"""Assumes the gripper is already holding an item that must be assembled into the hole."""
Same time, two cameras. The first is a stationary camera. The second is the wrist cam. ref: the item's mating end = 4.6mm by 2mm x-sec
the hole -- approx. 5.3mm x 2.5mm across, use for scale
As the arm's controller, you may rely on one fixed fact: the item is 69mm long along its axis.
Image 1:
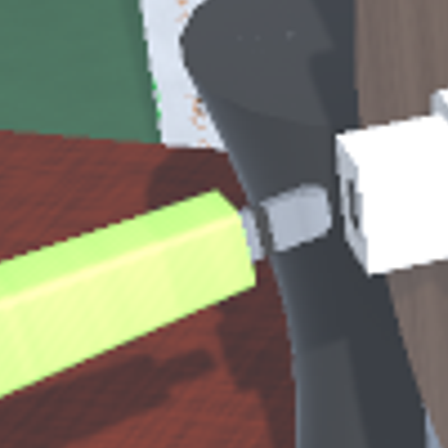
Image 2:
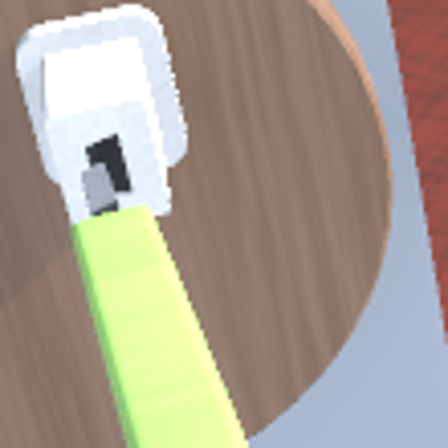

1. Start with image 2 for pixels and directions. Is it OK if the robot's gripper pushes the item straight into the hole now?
No. Swing the item's back end 8.5° to the left and 4.7° nearer to the camera, pivoting on its tip. Move the item 1 mm to the right. Then slide it straight in.
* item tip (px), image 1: (325, 203)
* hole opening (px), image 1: (352, 205)
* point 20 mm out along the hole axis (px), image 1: (130, 252)
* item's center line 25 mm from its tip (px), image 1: (61, 305)
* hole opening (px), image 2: (108, 166)
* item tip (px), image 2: (95, 183)
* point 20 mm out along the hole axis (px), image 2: (121, 319)
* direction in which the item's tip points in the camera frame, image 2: [-0.23, -0.63, 0.74]
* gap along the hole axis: 2 mm
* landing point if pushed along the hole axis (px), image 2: (93, 167)
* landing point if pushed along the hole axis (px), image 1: (349, 198)

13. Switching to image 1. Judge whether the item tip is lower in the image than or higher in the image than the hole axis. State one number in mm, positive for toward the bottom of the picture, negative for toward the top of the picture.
-1

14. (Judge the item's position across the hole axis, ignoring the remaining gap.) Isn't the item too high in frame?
Yes
